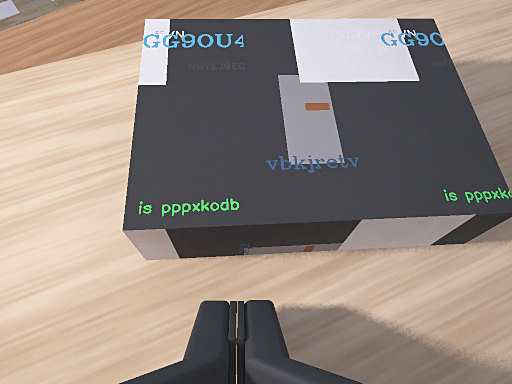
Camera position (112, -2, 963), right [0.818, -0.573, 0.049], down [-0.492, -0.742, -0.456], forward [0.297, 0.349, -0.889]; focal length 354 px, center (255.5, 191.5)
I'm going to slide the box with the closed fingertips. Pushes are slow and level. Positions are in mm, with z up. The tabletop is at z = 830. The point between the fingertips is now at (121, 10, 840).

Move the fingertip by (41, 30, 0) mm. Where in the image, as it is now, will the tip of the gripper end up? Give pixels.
(282, 193)

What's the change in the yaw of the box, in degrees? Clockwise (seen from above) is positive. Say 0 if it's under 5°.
0

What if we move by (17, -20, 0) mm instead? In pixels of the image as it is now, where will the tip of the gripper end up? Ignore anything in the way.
(314, 342)
